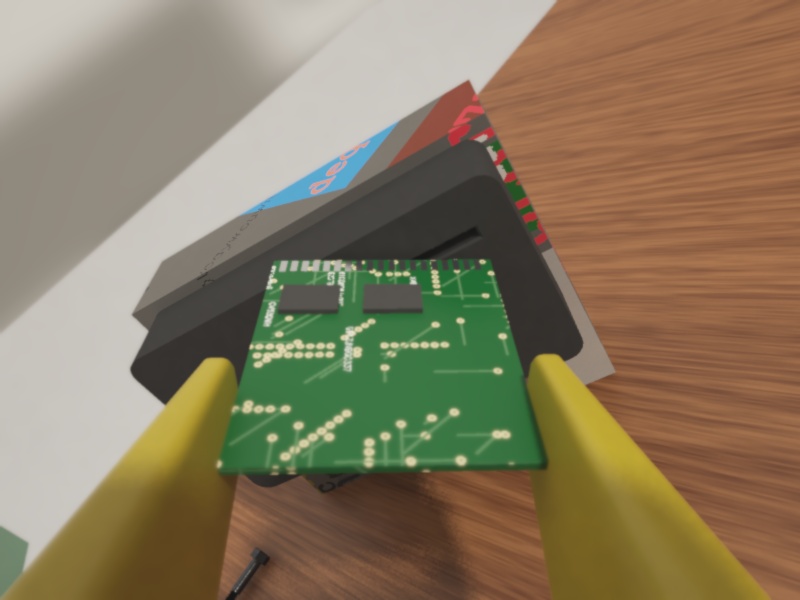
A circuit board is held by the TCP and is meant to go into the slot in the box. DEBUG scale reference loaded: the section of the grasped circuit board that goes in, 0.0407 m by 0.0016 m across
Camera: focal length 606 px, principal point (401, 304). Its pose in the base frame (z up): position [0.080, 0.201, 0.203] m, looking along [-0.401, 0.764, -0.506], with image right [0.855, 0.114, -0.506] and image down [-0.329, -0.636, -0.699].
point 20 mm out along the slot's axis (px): (384, 345)
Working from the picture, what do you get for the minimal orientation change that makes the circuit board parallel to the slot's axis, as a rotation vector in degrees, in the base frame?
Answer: [0, 0, 0]
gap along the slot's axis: 1.5 mm
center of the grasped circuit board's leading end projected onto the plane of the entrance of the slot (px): (382, 259)
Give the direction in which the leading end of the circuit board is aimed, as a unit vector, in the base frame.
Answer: [-0.16, 0.99, 0.00]
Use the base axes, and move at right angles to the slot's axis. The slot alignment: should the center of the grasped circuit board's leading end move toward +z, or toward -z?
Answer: -z
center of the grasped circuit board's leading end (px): (382, 263)
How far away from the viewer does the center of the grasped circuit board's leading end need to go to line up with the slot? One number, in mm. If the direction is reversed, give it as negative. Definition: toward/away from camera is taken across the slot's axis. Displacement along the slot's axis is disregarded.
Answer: 5.0
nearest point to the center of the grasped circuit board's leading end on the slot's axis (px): (383, 285)
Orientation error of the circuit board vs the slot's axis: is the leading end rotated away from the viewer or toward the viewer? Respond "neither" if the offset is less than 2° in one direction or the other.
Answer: neither
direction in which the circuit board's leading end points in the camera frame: [-0.03, -0.57, 0.82]
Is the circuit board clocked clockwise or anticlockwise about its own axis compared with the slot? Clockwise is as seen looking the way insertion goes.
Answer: clockwise
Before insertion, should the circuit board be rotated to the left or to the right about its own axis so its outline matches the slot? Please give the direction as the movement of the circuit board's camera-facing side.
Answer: left
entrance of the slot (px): (383, 281)
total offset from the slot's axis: 5.0 mm
